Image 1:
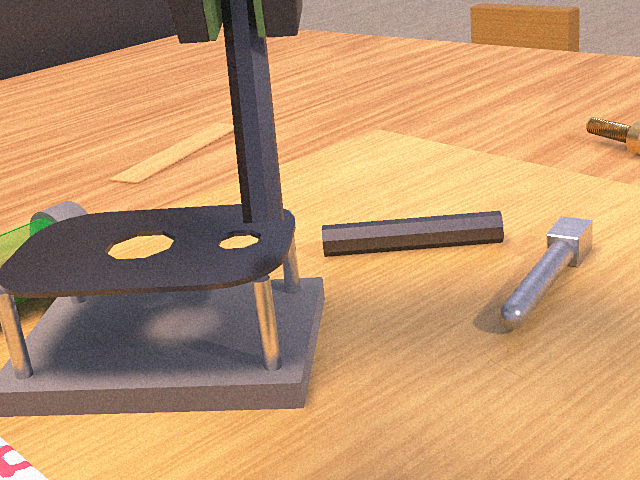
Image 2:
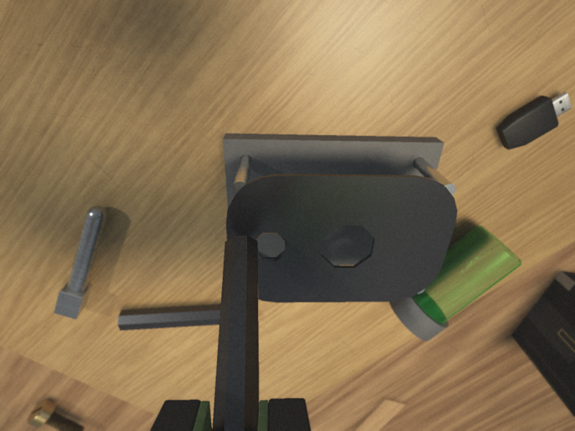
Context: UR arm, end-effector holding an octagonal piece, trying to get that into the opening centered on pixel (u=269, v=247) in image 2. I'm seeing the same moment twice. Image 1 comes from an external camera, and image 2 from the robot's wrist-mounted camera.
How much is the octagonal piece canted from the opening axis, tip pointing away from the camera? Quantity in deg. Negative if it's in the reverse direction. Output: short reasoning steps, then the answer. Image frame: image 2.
If it were straight, the octagonal piece would be seen about 35° from end-on
It's seen about 55° from end-on
Its rear end leans 55 - 35 = 20° away from the camera, so its tip points toward the camera
So: -20
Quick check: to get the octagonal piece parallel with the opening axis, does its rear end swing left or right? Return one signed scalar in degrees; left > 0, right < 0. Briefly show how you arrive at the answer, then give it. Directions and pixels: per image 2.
Tip at (241, 245)
50 mm back along its center line: (236, 415)
If it were straight, that would be at (222, 383)
The difference has a component of 14.2 px right
At about 4.48 px/mm, that's 14.2 / 4.48 = 3.2 mm
Its rear end leans asin(3.2 / 50) = 4° that way, so its tip points left
So: +4
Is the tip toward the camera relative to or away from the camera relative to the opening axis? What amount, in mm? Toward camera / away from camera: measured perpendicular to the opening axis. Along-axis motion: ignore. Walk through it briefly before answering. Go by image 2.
Image 2: tip at (241, 245), opening at (269, 247)
Image 1: tip at (263, 221), opening at (238, 238)
Let g be the gap along the axis, d the offset away from image 2's camera, and s the offset to the right in image 2
s ≈ -9.8 mm
In image 2 it looks -0.7 mm out along the axis: 0.58 g + 0.81 d + 0.06 s = -0.7
In image 1 it looks 3.7 mm out along the axis: 0.92 g + 0.37 d + 0.12 s = 3.7
Solving: g = 7.5 mm, d = -5.5 mm
So: 5.5 mm toward
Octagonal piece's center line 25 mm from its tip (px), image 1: (254, 130)
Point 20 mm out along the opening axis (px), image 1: (228, 173)
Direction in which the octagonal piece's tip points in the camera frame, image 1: [0.10, 0.99, 0.05]
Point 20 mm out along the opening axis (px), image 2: (269, 283)
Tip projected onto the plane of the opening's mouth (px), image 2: (243, 233)
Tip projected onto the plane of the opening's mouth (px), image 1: (267, 246)
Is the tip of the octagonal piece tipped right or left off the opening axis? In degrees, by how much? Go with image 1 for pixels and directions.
2° left
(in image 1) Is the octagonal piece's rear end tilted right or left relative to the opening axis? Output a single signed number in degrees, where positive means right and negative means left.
+2
